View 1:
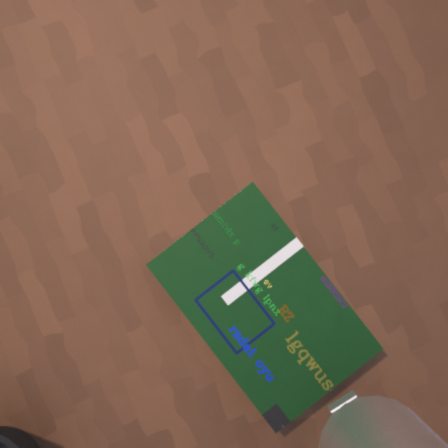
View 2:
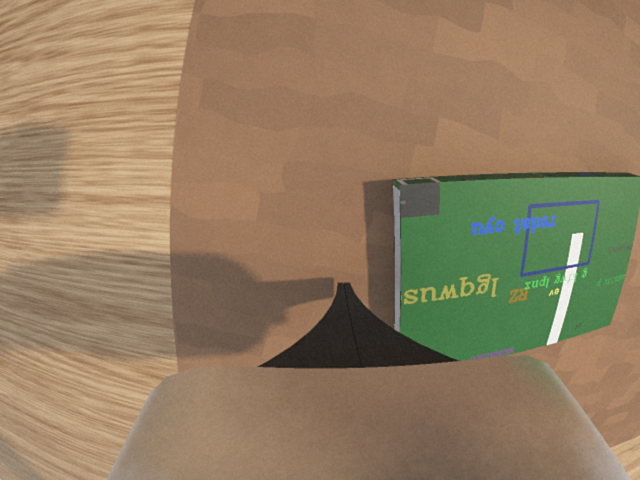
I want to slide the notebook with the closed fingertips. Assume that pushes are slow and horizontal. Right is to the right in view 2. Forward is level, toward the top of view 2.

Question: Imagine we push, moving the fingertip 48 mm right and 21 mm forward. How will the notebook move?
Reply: It slides, and turns clockwise by about 10° (seen from above).

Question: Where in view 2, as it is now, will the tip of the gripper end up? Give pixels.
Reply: (464, 242)
